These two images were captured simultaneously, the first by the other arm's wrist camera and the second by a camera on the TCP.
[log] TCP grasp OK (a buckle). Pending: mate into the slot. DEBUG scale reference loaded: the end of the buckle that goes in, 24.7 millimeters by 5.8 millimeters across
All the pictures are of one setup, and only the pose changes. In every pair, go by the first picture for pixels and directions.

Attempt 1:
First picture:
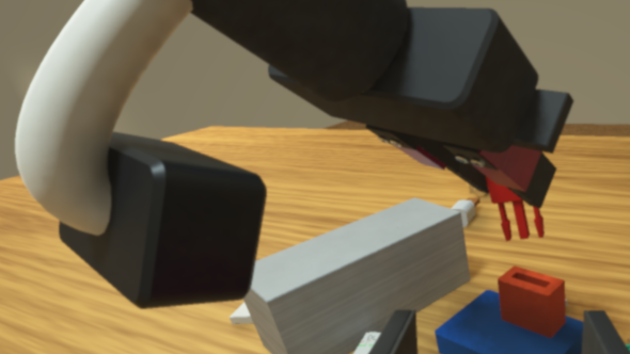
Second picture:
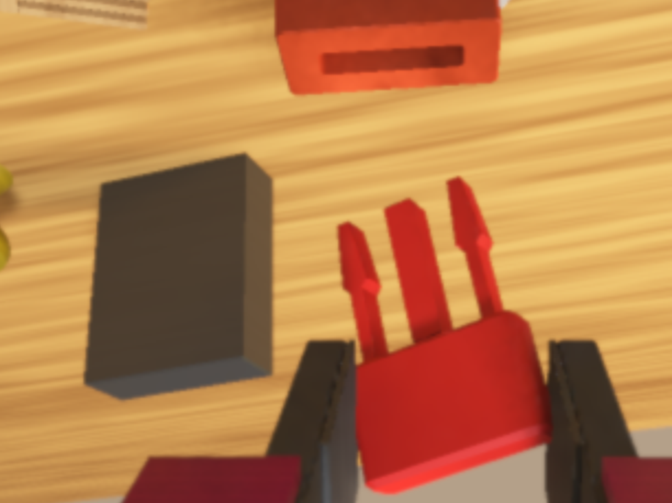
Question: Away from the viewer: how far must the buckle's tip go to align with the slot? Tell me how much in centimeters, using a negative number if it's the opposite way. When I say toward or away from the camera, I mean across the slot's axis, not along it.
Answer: 0.1
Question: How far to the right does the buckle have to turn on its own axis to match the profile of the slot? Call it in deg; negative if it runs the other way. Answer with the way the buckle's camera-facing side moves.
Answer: -23
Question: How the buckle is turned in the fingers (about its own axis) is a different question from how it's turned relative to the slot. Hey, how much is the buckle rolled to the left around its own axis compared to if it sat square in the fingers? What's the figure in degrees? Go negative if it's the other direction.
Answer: -23
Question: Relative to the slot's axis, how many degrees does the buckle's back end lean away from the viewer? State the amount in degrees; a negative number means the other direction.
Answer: 4

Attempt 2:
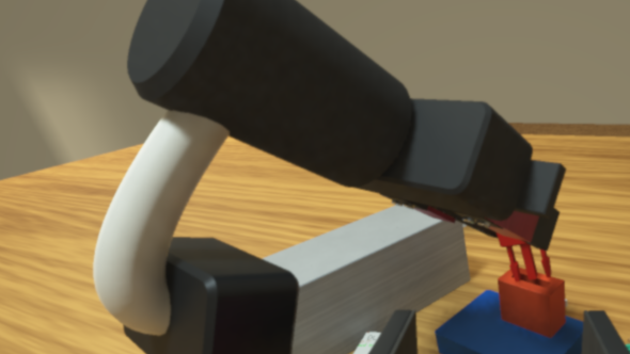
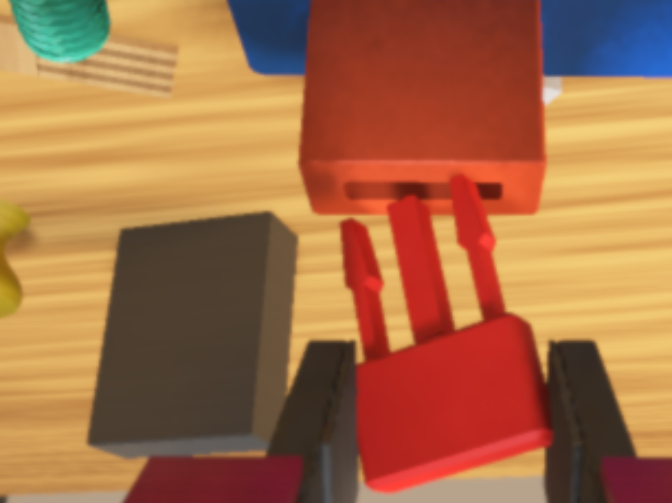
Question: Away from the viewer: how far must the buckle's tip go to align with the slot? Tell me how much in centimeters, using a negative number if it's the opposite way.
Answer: 0.2
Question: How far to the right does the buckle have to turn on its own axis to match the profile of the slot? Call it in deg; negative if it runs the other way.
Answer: -24
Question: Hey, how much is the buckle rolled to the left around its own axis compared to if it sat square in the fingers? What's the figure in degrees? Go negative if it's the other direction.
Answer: -24
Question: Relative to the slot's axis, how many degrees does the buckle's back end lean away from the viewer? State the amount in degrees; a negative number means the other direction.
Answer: 7

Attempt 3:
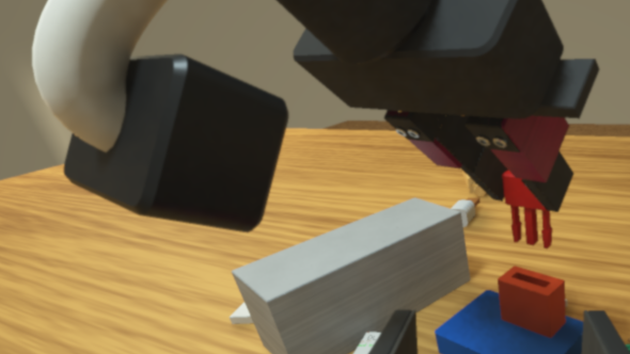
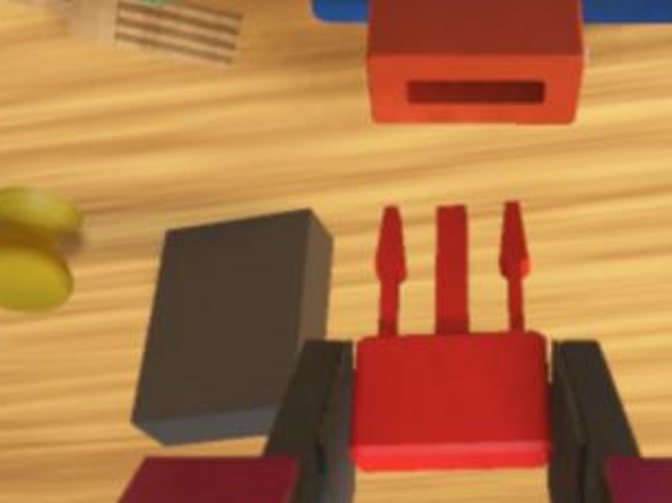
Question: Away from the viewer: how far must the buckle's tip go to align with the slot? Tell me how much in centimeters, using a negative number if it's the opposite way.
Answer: 0.3
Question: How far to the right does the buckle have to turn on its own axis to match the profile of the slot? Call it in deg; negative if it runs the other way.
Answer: -5
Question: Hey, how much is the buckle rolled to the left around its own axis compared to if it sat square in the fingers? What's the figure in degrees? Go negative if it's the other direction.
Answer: -5
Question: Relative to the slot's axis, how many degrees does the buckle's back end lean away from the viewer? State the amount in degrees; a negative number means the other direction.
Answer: -1

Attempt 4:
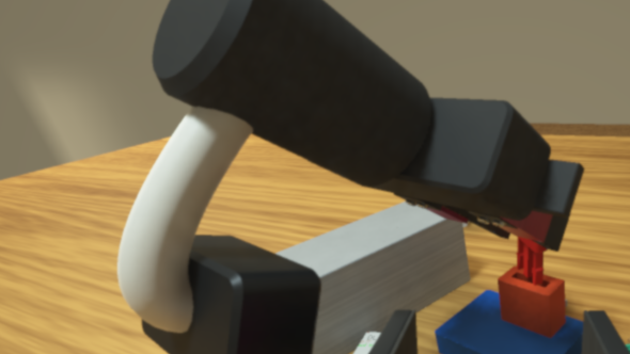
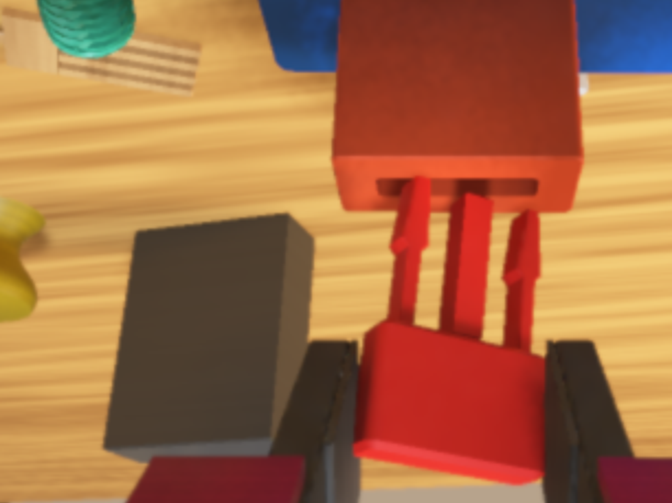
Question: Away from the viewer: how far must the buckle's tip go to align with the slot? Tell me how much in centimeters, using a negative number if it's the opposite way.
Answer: -0.3
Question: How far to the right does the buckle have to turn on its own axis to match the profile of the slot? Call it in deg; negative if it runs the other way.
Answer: 27
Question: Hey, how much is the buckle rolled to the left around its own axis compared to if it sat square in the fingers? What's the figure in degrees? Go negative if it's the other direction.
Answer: 27
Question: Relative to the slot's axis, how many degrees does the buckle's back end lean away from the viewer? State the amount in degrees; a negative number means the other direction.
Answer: -3

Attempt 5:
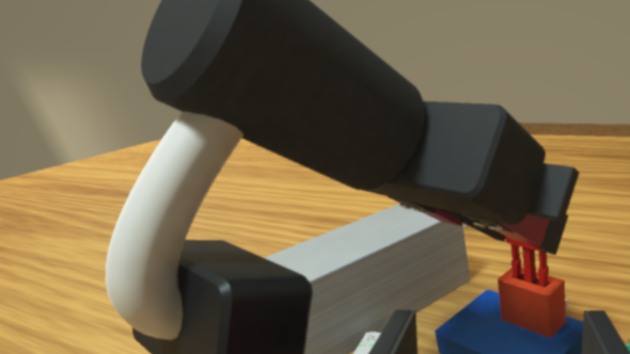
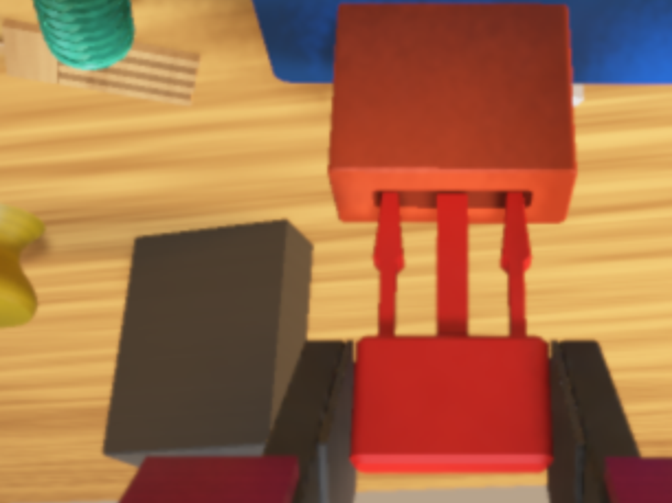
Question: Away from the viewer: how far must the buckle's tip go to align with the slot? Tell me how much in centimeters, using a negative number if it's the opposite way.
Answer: 0.0
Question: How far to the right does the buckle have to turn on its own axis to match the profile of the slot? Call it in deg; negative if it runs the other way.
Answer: 0
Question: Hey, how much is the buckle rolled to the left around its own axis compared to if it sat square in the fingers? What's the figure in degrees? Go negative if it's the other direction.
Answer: 0
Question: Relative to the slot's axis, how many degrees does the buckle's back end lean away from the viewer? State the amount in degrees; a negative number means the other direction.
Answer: 0
